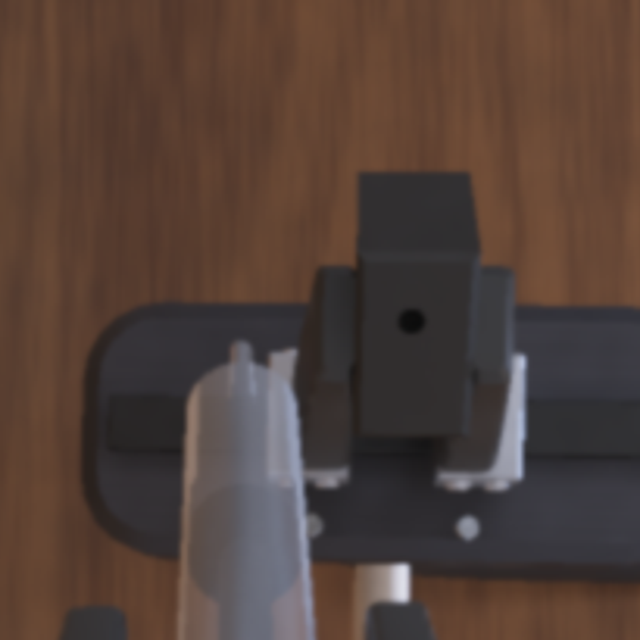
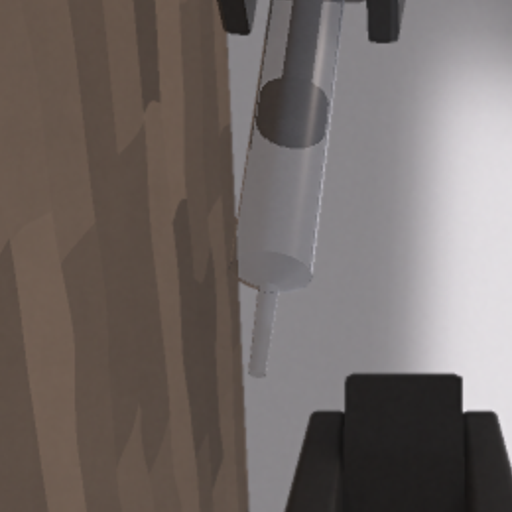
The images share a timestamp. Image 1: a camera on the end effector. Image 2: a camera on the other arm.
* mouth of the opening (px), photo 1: (411, 321)
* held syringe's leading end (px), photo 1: (241, 350)
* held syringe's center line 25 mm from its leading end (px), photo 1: (242, 432)
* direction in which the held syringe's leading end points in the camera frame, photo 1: [0.00, -0.55, 0.84]
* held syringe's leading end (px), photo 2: (256, 374)
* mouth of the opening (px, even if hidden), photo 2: (399, 418)
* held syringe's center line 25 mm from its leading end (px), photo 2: (274, 244)
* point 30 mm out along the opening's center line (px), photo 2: (400, 260)
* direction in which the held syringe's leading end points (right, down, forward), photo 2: [-0.07, 0.93, -0.37]
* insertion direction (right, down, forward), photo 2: [0.00, 0.93, -0.37]
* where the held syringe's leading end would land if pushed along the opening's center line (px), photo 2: (254, 415)
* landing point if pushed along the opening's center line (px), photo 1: (244, 328)

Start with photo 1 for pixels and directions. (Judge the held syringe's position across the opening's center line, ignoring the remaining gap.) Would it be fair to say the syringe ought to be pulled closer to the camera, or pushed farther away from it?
pulled

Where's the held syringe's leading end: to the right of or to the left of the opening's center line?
left

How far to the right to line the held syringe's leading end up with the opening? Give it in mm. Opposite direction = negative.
24

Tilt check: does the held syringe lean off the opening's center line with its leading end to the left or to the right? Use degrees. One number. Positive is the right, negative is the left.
-4.2
